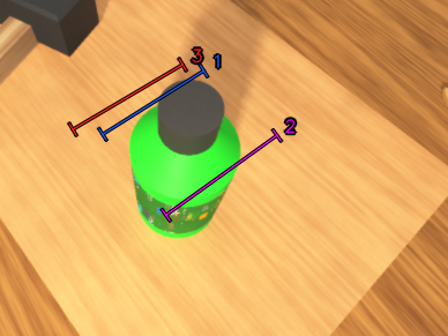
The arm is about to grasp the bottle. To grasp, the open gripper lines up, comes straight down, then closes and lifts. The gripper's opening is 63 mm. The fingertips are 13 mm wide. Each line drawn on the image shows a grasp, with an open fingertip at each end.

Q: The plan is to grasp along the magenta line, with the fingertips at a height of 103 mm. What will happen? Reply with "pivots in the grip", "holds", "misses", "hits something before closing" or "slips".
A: misses
